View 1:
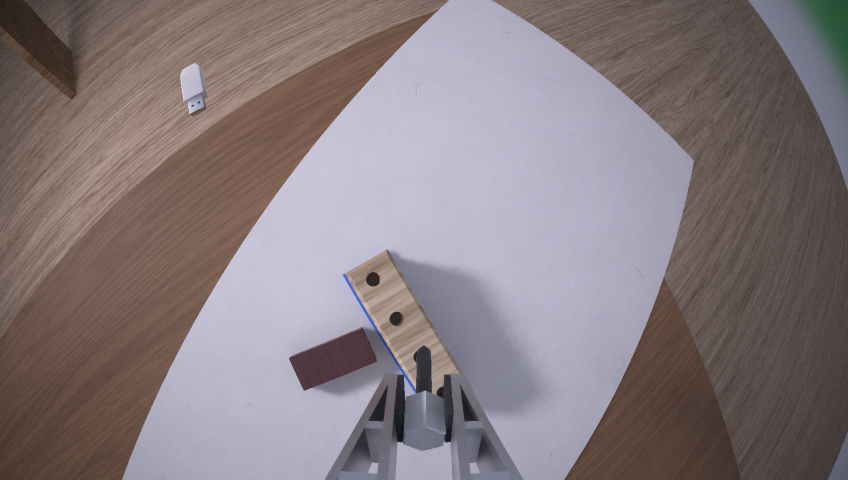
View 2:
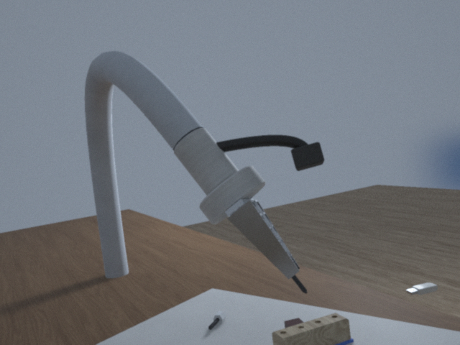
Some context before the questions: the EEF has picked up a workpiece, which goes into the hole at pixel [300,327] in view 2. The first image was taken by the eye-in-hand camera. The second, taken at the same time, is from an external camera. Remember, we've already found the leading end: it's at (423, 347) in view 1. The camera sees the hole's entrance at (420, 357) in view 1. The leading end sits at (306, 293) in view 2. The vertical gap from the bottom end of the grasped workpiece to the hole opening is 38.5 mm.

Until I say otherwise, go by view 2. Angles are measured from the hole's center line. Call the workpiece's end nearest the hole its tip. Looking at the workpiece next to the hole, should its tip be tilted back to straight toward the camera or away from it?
Its tip should be tilted back away from the camera.
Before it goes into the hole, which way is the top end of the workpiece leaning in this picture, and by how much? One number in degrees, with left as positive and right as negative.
32.7°
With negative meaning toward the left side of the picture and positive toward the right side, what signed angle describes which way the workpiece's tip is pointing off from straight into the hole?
+32.7°
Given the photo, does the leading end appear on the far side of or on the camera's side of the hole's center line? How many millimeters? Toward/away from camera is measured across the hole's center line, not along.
far side, 3.8 mm
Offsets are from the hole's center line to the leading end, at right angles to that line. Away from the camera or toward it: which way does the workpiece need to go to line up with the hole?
toward
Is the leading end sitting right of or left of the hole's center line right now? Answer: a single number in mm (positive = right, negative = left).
10.9
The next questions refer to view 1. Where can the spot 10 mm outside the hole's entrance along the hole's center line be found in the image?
(423, 360)
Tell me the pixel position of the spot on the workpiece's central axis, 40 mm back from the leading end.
(423, 426)
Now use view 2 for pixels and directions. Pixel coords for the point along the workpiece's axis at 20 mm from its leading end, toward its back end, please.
(295, 279)
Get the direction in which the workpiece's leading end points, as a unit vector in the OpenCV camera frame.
[0.62, 0.78, -0.14]
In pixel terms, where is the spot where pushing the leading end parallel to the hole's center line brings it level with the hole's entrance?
(310, 325)
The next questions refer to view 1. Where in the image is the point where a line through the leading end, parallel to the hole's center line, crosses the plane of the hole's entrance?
(412, 336)
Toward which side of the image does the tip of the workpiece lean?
Right
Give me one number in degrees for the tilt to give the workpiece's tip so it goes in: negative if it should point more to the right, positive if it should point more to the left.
+7.5°
